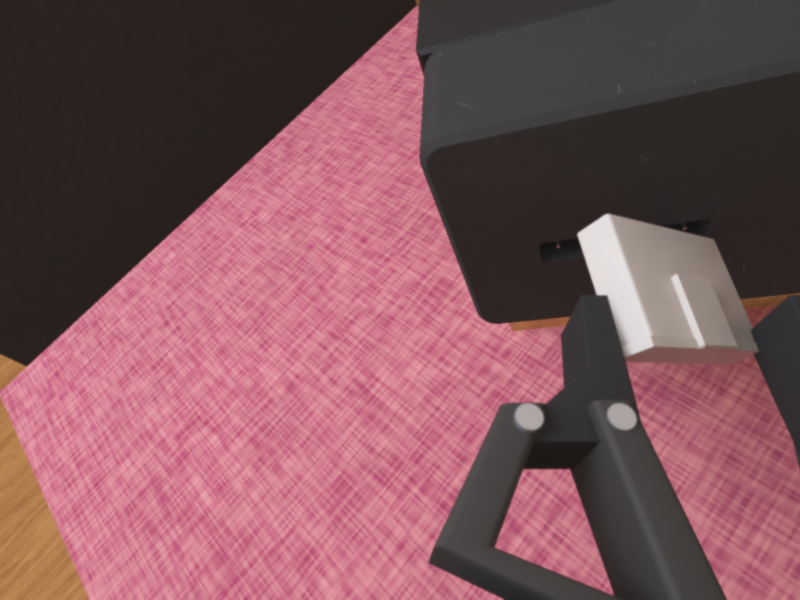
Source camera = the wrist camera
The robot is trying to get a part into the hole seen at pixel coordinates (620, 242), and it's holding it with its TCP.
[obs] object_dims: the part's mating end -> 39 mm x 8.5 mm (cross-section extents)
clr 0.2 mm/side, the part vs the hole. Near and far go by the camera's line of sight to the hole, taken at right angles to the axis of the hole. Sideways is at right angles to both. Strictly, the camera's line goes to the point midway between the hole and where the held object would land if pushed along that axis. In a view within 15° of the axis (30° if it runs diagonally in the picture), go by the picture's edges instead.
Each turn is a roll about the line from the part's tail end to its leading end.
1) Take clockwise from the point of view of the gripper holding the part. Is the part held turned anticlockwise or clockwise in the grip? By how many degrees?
29.3 degrees clockwise
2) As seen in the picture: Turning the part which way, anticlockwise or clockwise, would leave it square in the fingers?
Anticlockwise
